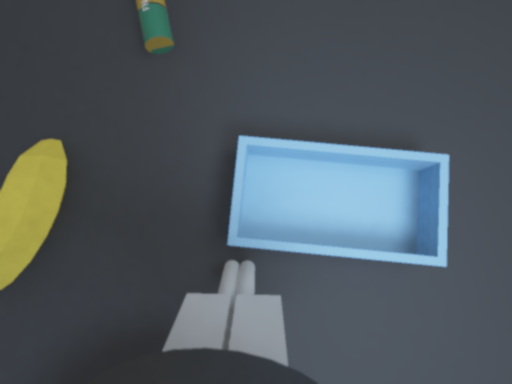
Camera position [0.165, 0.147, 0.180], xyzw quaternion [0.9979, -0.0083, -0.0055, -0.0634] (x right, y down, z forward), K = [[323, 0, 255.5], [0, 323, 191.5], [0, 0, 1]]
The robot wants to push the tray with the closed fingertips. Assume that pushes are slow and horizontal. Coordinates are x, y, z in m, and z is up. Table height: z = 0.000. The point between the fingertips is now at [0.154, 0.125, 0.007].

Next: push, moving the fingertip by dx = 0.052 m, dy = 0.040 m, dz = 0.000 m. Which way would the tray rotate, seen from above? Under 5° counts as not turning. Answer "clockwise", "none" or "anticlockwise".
clockwise

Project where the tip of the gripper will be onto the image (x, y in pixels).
[336, 198]
